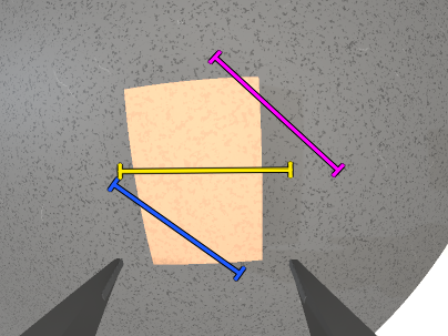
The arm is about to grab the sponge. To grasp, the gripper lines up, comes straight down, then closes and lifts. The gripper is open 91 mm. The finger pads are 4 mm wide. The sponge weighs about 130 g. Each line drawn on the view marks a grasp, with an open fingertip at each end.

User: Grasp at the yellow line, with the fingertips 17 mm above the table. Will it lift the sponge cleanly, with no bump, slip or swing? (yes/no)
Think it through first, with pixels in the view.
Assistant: Open fingertips: [120, 171] and [290, 169]
Way in: clear.
The fingers overlap it by 9 mm from their tips.
Width at the pads: 61 mm
Once gripped, the pads press on it head-on.
Weight: about 130 g
Center of mass: [199, 174], 4 mm horizontally from the middle of where it's gripped
The pads can hold that.
Answer: yes
